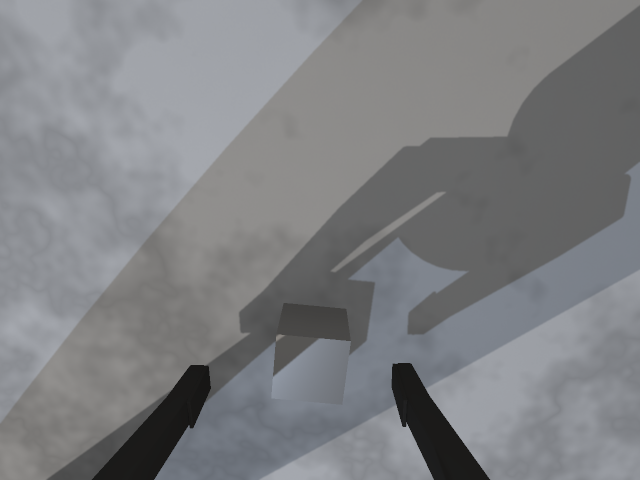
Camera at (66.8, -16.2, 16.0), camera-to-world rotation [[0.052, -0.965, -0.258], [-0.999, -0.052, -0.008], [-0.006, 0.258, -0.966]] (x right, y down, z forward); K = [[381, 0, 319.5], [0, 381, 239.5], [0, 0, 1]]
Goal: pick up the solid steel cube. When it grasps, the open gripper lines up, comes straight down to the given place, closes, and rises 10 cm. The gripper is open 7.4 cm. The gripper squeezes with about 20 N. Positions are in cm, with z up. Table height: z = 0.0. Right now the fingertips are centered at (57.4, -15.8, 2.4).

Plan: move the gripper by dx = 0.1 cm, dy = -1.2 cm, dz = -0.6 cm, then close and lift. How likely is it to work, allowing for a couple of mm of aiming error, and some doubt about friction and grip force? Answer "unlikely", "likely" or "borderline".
likely
